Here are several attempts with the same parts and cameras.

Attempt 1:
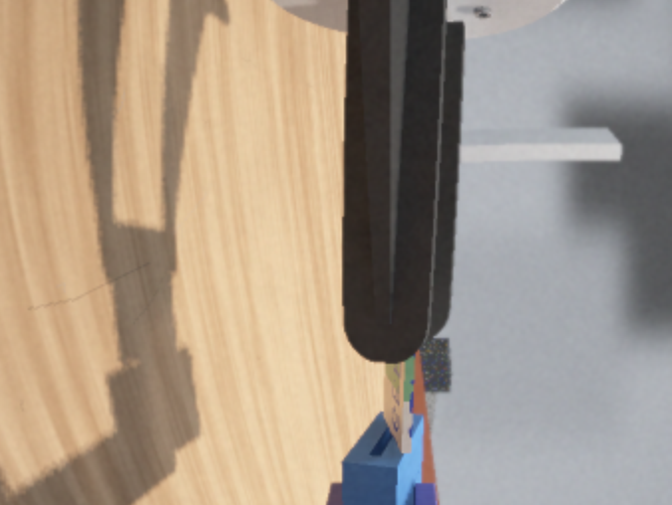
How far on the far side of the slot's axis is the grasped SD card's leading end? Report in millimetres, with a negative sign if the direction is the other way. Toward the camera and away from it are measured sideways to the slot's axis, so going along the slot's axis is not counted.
-0.4
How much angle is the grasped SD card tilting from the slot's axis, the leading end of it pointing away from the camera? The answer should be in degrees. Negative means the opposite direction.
0
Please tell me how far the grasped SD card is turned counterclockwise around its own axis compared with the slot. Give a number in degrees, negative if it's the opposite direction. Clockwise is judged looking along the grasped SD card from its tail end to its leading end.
23
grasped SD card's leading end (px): (395, 433)
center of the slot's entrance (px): (387, 435)
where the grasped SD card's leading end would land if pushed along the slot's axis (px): (395, 436)
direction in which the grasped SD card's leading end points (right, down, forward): [-0.03, 0.99, 0.15]
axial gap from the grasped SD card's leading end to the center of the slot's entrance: 0.8 mm

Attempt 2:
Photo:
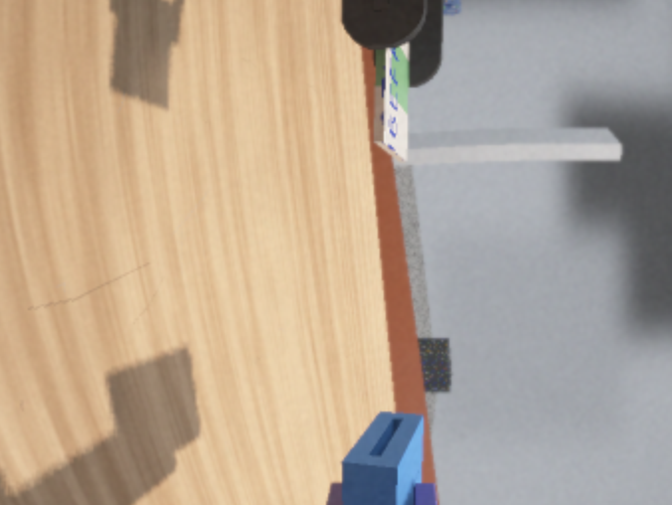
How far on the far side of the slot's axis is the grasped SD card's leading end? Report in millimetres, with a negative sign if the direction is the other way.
0.0
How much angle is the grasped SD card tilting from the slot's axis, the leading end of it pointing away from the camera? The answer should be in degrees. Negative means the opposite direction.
0
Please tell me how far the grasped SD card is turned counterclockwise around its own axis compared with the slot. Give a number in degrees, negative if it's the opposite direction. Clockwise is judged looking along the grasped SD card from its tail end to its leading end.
0
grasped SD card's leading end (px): (391, 152)
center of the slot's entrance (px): (387, 435)
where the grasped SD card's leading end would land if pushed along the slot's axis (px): (387, 435)
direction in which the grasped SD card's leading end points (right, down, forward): [-0.02, 0.99, 0.15]
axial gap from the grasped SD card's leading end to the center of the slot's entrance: 64.9 mm

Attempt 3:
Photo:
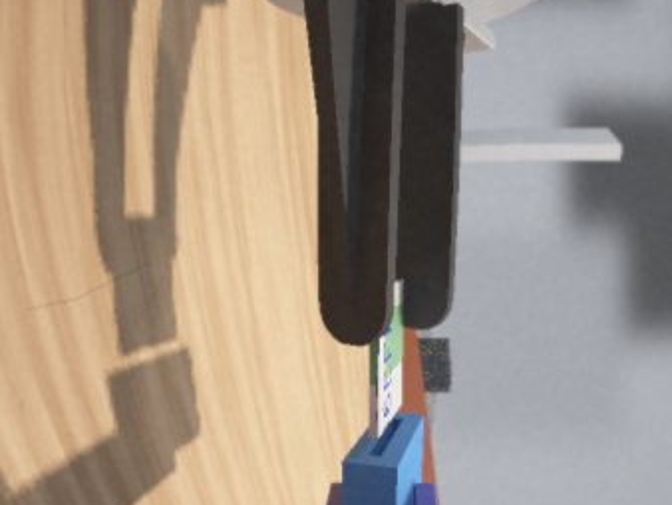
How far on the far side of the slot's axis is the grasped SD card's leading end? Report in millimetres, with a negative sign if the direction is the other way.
0.1
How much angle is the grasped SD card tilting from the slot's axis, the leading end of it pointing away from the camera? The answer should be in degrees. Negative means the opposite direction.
0
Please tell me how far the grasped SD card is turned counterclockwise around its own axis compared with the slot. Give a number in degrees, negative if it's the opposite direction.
0
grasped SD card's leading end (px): (386, 420)
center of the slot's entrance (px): (387, 435)
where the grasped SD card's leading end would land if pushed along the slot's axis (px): (386, 435)
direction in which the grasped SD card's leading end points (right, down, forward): [-0.02, 0.99, 0.15]
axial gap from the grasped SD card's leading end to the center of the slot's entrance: 3.9 mm

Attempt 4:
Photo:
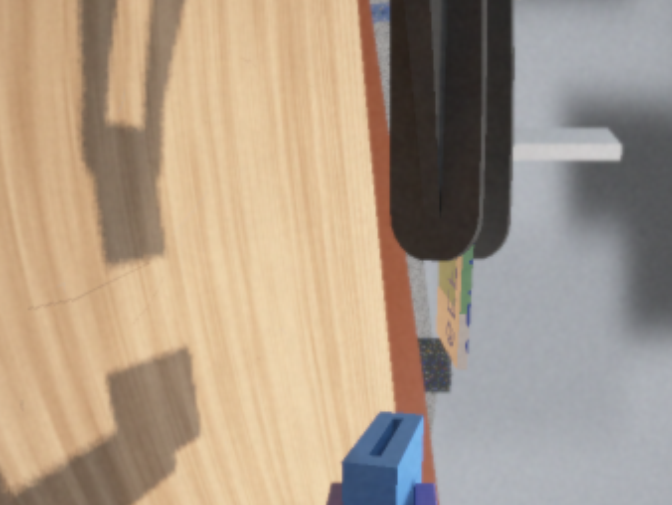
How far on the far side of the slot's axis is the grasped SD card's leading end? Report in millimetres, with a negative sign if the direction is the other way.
-2.2
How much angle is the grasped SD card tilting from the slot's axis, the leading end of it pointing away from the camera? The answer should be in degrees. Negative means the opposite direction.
9
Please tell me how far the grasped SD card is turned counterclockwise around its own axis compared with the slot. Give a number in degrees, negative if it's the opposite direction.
18
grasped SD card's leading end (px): (450, 349)
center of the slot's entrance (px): (387, 435)
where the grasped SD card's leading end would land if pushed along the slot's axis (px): (446, 440)
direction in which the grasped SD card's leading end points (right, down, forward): [-0.01, 0.96, 0.30]
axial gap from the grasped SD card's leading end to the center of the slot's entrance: 21.7 mm

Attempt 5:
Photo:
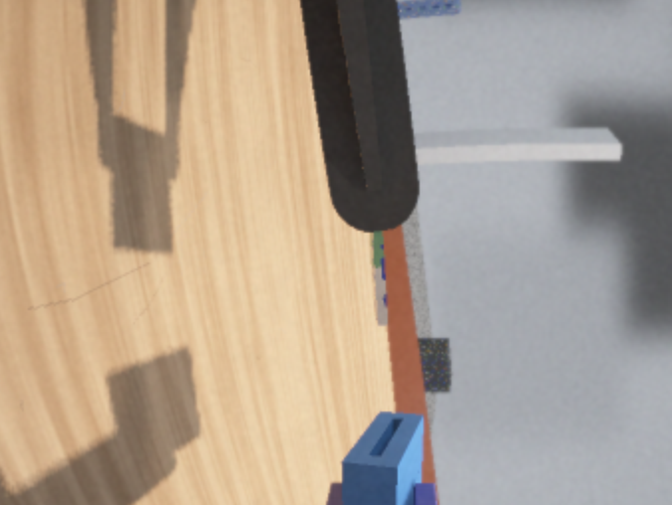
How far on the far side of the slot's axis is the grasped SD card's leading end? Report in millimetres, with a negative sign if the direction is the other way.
1.3
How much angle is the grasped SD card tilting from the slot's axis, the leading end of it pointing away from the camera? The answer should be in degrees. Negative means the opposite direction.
-1
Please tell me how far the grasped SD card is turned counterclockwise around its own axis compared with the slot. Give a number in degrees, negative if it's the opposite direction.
16
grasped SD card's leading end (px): (380, 318)
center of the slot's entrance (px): (387, 435)
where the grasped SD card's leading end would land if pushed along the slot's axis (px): (379, 433)
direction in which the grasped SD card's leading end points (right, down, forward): [0.05, 0.99, 0.14]
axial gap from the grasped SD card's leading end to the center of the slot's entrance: 27.8 mm

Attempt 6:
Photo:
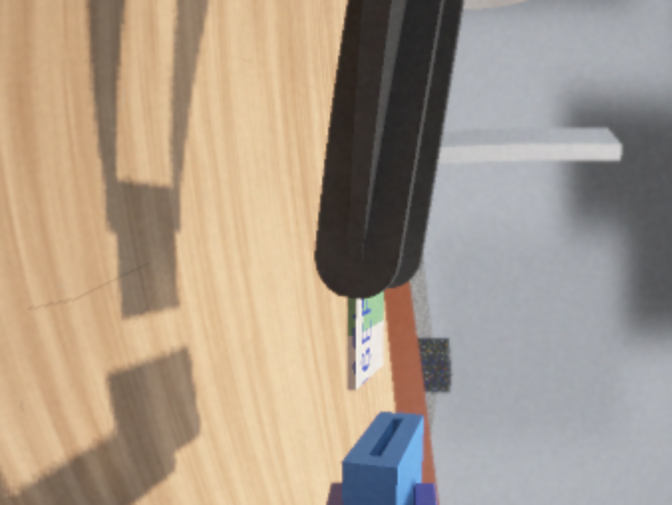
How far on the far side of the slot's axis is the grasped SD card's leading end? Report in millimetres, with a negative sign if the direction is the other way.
3.0
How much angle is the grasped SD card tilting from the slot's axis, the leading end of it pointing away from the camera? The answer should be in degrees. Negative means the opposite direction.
0
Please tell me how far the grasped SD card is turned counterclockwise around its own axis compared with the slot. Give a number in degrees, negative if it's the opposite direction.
0
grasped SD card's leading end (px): (366, 376)
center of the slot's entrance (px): (387, 435)
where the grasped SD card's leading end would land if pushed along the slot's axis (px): (366, 430)
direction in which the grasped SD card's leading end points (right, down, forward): [-0.02, 0.99, 0.14]
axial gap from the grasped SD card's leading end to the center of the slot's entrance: 13.6 mm

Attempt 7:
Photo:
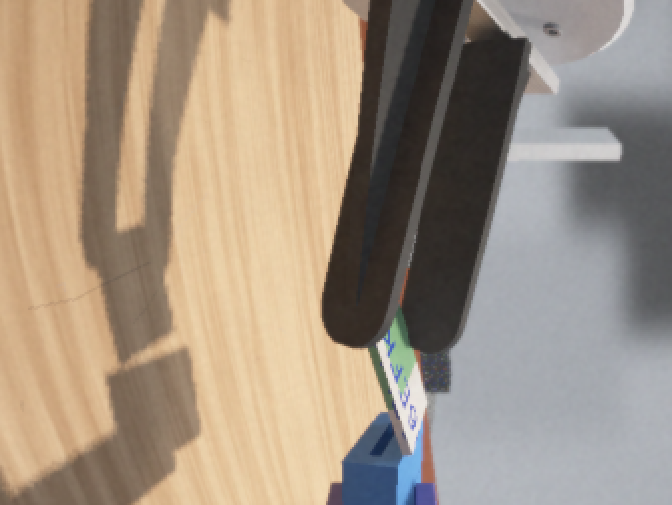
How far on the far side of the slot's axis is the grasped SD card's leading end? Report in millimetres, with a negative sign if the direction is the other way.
-1.1
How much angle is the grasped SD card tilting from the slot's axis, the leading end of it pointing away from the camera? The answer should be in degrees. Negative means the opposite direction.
8
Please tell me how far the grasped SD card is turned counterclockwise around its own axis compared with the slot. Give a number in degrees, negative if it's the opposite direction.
-1
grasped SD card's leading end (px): (416, 427)
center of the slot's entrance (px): (387, 435)
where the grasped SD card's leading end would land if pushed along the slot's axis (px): (416, 437)
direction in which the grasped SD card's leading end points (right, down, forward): [0.27, 0.92, 0.27]
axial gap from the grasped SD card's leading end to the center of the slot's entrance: 2.6 mm

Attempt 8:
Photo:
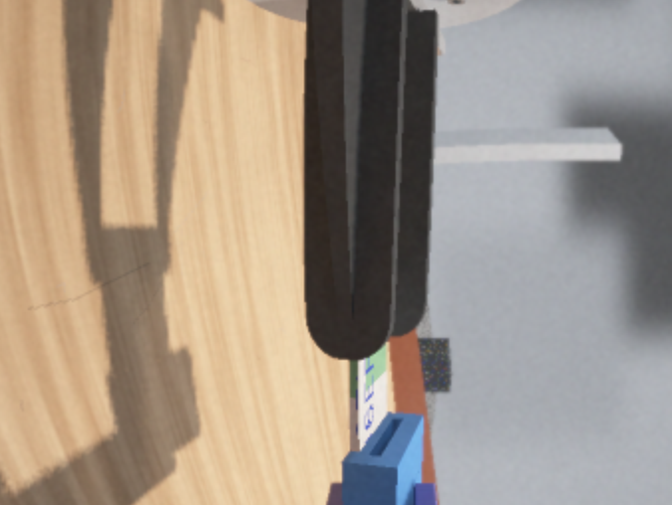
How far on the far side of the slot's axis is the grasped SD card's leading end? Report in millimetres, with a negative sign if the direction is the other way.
-3.3
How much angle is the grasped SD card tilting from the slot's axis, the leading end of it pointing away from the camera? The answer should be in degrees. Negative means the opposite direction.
0
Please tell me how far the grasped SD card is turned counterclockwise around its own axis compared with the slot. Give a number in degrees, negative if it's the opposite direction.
0
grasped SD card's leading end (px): (369, 431)
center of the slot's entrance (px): (387, 435)
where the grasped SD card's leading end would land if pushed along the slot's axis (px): (369, 440)
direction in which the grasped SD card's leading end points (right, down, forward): [-0.02, 0.99, 0.15]
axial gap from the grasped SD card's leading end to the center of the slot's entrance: 2.3 mm
